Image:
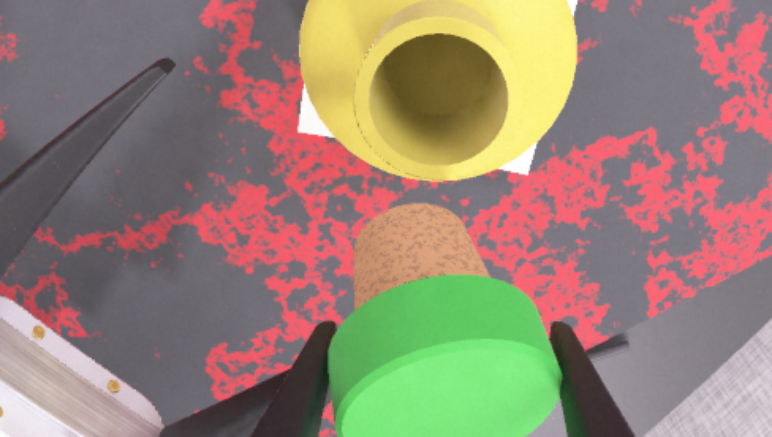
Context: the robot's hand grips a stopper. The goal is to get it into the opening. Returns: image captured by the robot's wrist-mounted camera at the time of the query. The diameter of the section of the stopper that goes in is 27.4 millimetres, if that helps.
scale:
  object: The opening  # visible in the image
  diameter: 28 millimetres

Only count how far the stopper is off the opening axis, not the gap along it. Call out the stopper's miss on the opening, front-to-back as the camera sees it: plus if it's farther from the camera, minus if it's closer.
+28.0 mm
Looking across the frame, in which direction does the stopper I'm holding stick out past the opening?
To the left.
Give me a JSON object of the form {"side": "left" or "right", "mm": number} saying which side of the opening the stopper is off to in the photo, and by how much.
{"side": "left", "mm": 4.1}
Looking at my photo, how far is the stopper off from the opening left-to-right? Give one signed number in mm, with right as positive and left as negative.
-4.1 mm
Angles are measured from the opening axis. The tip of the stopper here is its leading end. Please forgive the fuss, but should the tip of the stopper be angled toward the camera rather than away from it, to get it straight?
No
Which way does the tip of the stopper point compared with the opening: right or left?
Left
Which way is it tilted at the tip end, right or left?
left
